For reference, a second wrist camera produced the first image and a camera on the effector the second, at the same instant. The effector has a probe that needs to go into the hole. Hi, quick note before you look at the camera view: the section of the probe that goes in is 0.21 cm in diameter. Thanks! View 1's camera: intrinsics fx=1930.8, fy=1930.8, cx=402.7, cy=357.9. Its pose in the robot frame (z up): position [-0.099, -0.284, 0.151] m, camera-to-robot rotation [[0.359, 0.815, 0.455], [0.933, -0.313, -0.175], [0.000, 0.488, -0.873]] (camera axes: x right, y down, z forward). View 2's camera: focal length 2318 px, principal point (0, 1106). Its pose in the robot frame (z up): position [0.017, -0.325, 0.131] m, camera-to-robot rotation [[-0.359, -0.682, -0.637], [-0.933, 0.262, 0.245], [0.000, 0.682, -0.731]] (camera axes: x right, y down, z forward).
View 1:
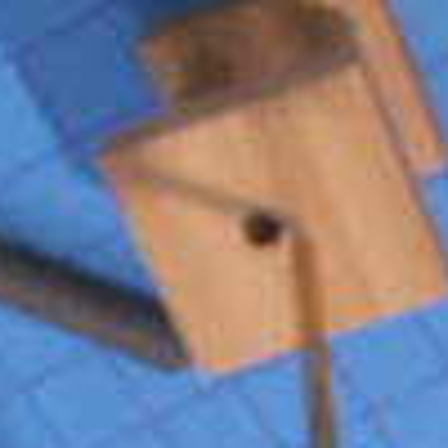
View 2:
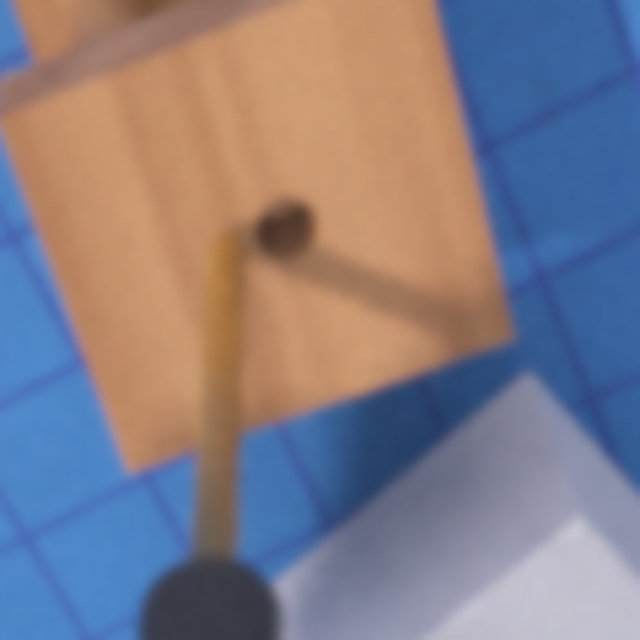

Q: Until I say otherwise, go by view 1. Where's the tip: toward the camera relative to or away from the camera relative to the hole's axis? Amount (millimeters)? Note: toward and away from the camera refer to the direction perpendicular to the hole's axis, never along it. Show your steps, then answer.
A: View 1: tip at (301, 231), hole at (262, 230)
View 2: tip at (227, 231), hole at (286, 229)
Let g be the gap along the axis, d the offset away from view 1's camera, and s the offset to the right in view 1
s ≈ 3.3 mm
In view 1 it looks -0.5 mm out along the axis: 0.43 g + 0.9 d - 0.02 s = -0.5
In view 2 it looks -0.8 mm out along the axis: 0.4 g - 0.83 d - 0.39 s = -0.8
Solving: g = 0.1 mm, d = -0.5 mm
Answer: Toward, 0.5 mm

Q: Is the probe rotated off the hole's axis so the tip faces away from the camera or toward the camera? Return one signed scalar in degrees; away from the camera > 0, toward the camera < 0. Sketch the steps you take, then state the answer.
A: Tip at (301, 231)
30 mm back along its center line: (319, 411)
If it were straight, that would be at (281, 413)
The difference has a component of 5.3 px toward the camera
At about 12.12 px/mm, that's 5.3 / 12.12 = 0.4 mm
Its rear end leans asin(0.4 / 30) = 1° that way, so its tip points away from the camera
Answer: 1

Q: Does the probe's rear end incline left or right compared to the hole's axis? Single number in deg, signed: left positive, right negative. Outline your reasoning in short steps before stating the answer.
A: Tip at (301, 231)
30 mm back along its center line: (319, 411)
If it were straight, that would be at (281, 413)
The difference has a component of 37.3 px right
At about 14.13 px/mm, that's 37.3 / 14.13 = 2.6 mm
Its rear end leans asin(2.6 / 30) = 5° that way, so its tip points left
Answer: -5
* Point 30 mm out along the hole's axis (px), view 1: (235, 412)
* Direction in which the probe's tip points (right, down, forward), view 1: [-0.09, -0.48, 0.87]
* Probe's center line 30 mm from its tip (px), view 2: (216, 498)
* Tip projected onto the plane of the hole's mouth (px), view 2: (227, 230)
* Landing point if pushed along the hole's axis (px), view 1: (301, 230)
